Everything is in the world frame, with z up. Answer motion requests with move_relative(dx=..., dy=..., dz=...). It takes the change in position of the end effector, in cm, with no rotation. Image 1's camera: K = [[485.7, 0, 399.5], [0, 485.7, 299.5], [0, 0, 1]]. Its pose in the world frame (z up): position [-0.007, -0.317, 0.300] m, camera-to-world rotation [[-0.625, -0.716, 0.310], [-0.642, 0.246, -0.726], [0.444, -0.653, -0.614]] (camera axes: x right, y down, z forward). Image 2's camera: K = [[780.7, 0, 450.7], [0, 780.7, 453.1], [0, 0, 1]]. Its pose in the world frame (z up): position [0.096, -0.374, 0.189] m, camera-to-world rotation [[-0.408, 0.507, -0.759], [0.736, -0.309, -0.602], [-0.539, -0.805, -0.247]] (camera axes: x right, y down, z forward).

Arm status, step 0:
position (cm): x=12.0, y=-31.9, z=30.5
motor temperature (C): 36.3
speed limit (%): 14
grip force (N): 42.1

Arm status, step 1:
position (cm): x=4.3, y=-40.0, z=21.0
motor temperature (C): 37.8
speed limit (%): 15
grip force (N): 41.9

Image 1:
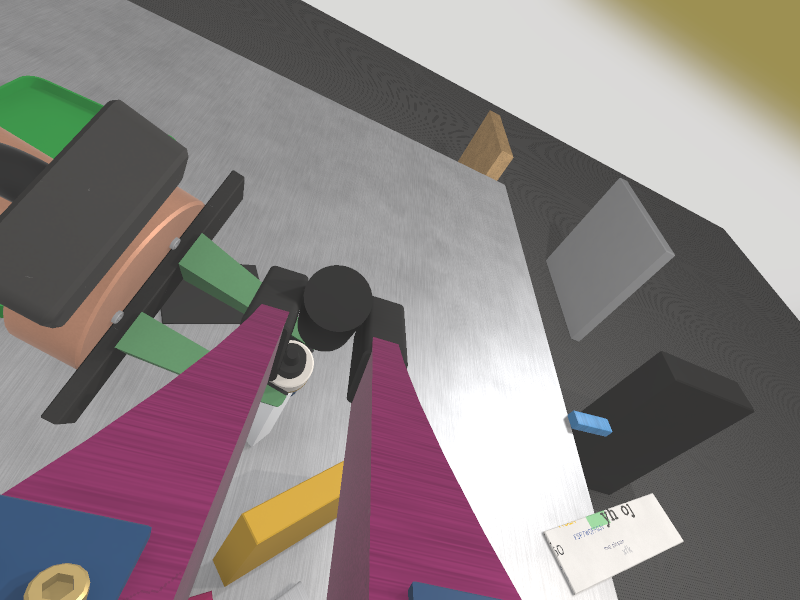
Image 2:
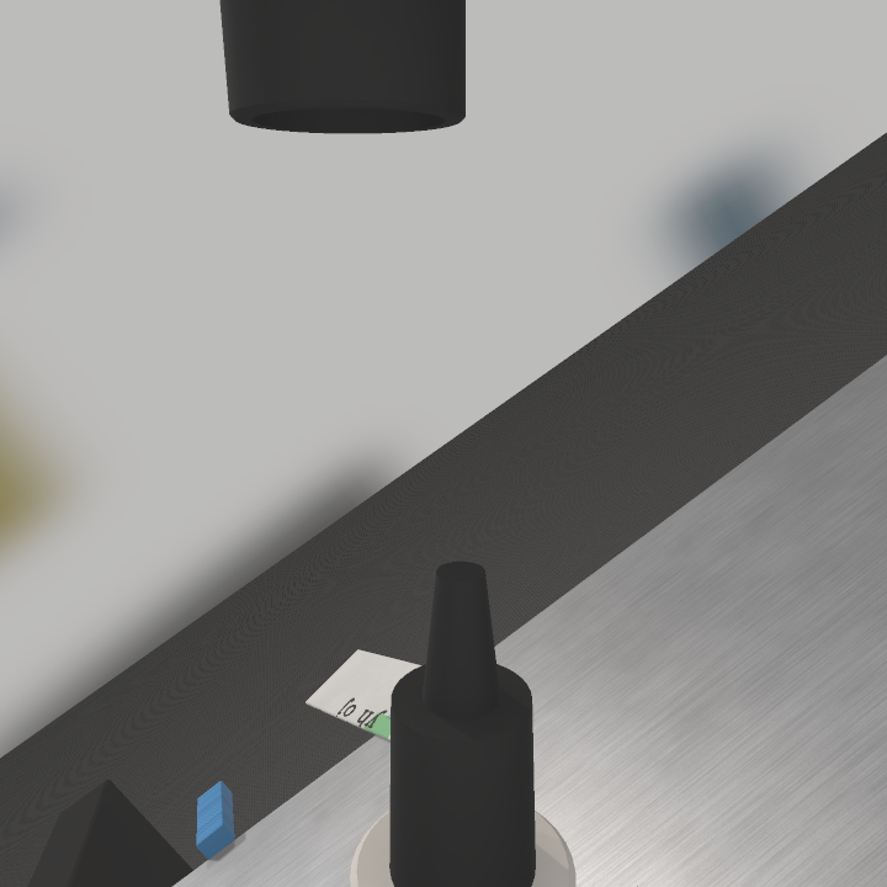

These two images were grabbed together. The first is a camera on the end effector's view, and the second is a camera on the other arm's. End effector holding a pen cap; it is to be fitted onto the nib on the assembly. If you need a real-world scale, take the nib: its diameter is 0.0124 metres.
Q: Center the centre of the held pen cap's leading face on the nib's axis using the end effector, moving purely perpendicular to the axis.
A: move_relative(dx=0.1, dy=0.8, dz=-0.4)

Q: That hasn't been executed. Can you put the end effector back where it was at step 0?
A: move_relative(dx=7.7, dy=8.1, dz=9.5)
